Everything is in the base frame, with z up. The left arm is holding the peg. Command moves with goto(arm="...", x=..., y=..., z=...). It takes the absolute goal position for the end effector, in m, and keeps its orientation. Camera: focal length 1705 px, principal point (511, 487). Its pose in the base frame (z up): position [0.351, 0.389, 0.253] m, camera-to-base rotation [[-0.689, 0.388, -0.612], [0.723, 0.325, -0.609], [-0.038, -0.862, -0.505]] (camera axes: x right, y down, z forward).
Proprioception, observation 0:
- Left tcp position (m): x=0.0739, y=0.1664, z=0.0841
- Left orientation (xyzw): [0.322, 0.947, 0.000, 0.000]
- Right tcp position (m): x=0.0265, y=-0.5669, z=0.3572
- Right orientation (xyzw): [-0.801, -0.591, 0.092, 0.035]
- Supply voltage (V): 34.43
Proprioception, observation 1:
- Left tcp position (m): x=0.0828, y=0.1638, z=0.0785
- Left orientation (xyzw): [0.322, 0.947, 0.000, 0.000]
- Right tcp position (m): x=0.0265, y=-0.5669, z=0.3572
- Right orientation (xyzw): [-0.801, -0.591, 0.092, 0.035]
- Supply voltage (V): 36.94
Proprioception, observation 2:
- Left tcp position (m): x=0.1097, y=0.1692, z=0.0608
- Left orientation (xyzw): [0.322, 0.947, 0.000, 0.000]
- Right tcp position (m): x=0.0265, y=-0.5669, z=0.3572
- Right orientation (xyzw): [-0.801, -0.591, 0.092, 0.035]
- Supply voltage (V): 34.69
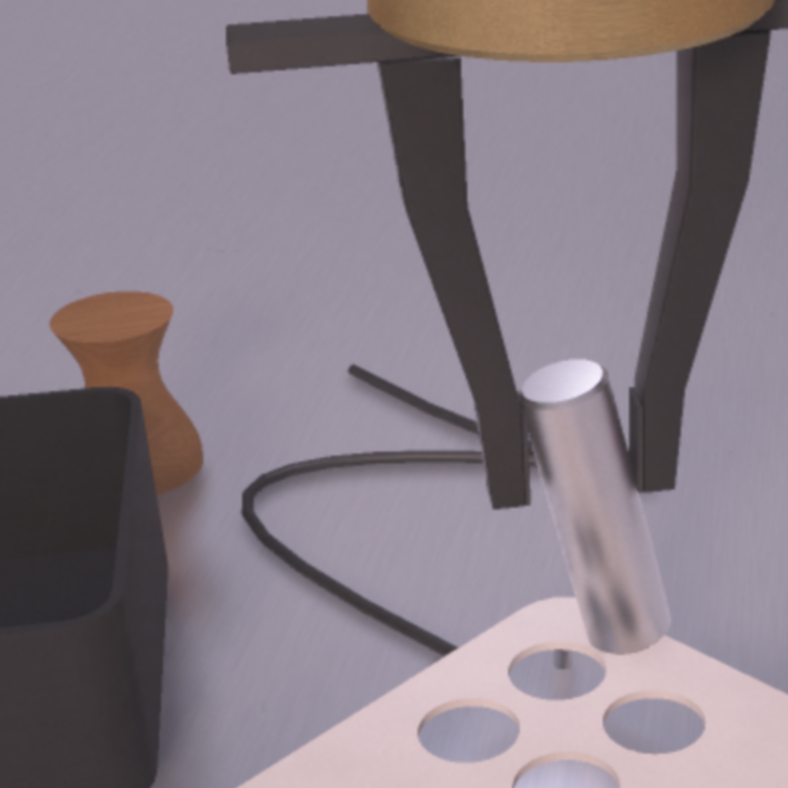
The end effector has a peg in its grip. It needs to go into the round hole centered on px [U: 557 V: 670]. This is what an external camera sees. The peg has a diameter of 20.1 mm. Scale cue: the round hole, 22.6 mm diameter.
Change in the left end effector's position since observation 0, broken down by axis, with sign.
x=0.0358, y=0.0028, z=-0.0233

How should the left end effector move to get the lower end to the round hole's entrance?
goto(arm="left", x=0.1303, y=0.1648, z=0.0588)

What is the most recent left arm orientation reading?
[0.322, 0.947, 0.000, 0.000]

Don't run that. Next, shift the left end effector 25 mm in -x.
goto(arm="left", x=0.0847, y=0.1692, z=0.0608)
